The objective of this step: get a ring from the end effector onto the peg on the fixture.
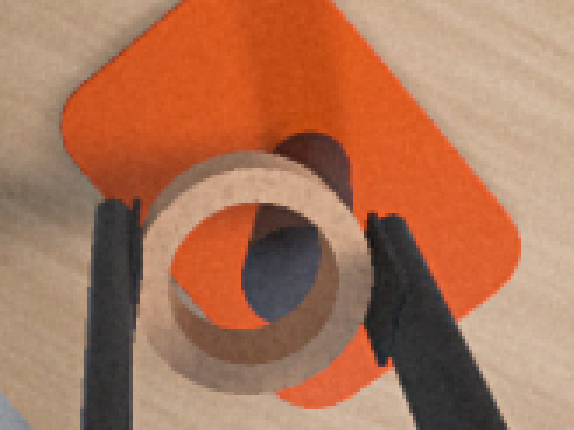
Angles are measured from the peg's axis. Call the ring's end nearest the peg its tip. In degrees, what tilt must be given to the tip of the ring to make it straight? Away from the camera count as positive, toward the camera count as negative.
-8°
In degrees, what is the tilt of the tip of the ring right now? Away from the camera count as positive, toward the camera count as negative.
+8°
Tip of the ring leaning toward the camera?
No
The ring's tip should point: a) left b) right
b
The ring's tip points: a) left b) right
a
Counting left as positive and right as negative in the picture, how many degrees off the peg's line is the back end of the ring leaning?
-8°
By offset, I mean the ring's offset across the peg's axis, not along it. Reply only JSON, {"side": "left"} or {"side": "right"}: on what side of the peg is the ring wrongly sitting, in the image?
{"side": "left"}
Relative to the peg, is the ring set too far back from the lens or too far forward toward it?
Too far forward toward the lens, 4.8 mm.
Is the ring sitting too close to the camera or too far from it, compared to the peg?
Too close
